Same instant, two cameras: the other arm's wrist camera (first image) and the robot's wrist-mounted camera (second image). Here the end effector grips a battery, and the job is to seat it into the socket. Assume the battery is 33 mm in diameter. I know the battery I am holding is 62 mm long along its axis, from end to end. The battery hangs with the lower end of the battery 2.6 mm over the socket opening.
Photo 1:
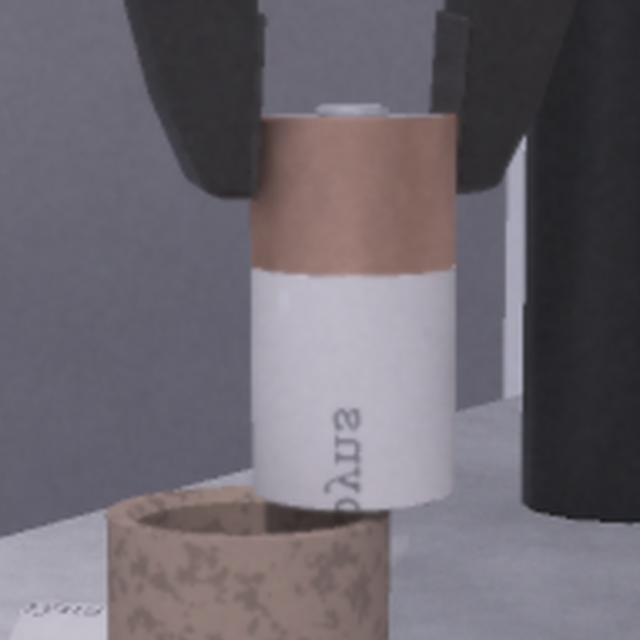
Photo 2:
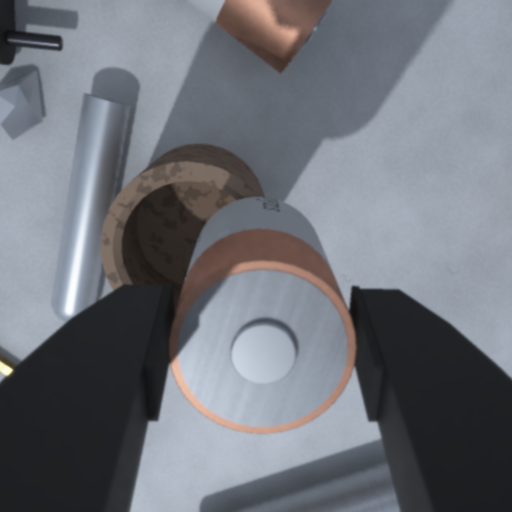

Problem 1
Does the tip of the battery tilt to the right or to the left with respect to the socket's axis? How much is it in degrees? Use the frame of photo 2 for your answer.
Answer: Right, 1°
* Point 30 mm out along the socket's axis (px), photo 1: (250,325)
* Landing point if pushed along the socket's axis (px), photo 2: (258,258)

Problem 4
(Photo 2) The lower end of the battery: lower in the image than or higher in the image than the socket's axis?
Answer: Lower

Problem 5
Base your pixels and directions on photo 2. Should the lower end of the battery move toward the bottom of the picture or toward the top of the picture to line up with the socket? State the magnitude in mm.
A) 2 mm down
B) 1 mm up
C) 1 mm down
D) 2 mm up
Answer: D
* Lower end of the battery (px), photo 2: (258,261)
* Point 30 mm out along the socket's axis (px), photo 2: (183,282)
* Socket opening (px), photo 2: (190,252)
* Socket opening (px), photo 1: (249,510)
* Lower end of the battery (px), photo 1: (353,489)
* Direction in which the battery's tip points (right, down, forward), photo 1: [0.00, 0.99, 0.13]
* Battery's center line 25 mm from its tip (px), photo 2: (260,290)

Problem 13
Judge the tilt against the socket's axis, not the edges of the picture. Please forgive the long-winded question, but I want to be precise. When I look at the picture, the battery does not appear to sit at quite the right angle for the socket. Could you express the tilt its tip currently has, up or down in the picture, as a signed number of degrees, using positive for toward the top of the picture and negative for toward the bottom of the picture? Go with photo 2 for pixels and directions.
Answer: +2°

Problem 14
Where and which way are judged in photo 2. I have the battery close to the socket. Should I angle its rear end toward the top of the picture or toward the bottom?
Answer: Top
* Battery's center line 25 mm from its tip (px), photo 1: (353,338)
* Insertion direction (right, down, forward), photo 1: [-0.01, 1.00, 0.09]
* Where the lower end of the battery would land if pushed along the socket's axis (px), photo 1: (353,505)

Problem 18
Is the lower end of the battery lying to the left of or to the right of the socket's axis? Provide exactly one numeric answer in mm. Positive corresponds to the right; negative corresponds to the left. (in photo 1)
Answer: 17
